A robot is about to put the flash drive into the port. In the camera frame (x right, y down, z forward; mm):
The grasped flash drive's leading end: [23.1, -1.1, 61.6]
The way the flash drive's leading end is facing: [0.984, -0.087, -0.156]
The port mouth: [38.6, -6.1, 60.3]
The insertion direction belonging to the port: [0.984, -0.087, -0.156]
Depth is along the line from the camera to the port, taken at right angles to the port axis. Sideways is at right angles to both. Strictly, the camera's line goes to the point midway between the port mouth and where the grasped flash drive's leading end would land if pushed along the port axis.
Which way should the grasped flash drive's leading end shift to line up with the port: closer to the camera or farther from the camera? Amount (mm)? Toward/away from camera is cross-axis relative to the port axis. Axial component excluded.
Farther, 1 mm

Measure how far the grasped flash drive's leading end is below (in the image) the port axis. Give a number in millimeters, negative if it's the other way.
4

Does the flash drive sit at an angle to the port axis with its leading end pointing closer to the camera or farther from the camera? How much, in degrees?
0 degrees
